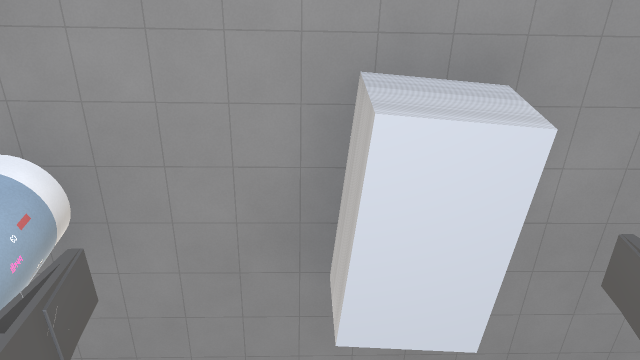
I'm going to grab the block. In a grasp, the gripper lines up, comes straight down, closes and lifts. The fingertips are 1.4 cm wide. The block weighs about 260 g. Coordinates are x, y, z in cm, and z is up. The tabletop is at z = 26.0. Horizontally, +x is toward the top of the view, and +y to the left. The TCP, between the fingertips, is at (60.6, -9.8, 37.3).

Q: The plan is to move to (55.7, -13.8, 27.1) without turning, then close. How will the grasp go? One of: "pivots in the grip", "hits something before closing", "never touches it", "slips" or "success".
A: success

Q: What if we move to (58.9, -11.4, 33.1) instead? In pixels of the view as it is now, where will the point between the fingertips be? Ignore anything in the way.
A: (392, 220)

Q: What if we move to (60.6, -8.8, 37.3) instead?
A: (306, 265)

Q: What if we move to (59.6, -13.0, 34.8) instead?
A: (461, 232)
